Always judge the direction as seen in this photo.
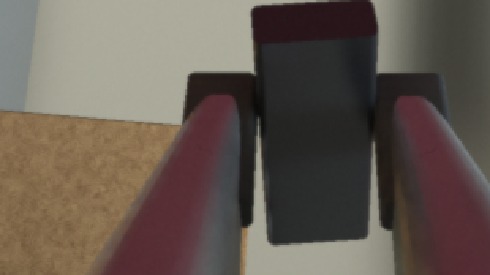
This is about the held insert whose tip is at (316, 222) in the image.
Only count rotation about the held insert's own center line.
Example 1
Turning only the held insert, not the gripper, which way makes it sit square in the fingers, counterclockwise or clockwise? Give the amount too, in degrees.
5° clockwise
